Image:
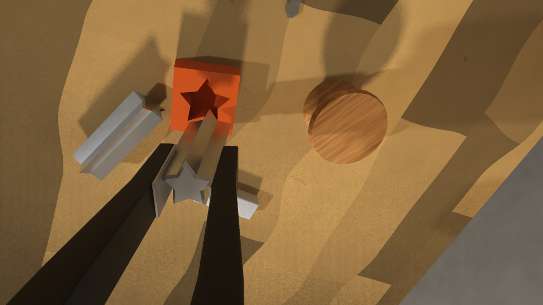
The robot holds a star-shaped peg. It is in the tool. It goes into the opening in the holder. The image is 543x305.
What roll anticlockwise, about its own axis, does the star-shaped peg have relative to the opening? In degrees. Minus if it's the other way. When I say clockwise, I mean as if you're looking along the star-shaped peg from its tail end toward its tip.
+9

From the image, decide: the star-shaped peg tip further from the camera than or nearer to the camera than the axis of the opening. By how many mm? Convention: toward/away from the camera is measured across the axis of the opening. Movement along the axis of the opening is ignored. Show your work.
Tip at (211, 128), opening at (204, 103)
Gap along the axis ≈ 14.6 mm
Pushed straight in, it lands at (210, 116)
Its miss has a component of 13.3 px further from the camera
Scale that way ≈ 1.75 px/mm
Offset = 13.3 / 1.75 = 7.6 mm
=> further, 7.6 mm

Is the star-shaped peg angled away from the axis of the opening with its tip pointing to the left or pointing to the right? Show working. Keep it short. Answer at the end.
Tip at (211, 128)
50 mm back along its center line: (189, 181)
If it were straight, that would be at (214, 184)
The difference has a component of 24.9 px to the left
At about 2.67 px/mm, that's 24.9 / 2.67 = 9.3 mm
Its tail end leans asin(9.3 / 50) = 11° that way, so its tip points to the right
=> right

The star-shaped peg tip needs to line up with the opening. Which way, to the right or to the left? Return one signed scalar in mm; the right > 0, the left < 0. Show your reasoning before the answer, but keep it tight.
Tip at (211, 128), opening at (204, 103)
Gap along the axis ≈ 14.6 mm
Pushed straight in, it lands at (210, 116)
Its miss has a component of 5.1 px to the right
Scale that way ≈ 1.91 px/mm
Offset = 5.1 / 1.91 = 2.7 mm
=> -2.7

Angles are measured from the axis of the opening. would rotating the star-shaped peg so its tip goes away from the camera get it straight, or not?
no

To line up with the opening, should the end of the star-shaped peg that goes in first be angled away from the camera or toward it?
toward
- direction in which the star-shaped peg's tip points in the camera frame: [0.02, -0.47, 0.88]
